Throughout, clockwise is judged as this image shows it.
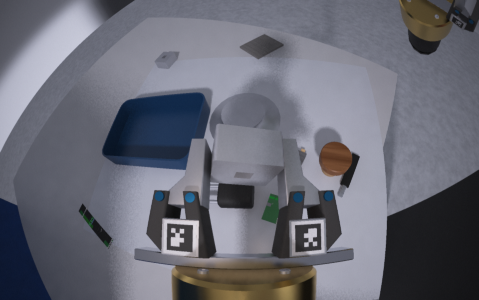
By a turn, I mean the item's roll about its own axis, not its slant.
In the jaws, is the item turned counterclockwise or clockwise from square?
Clockwise
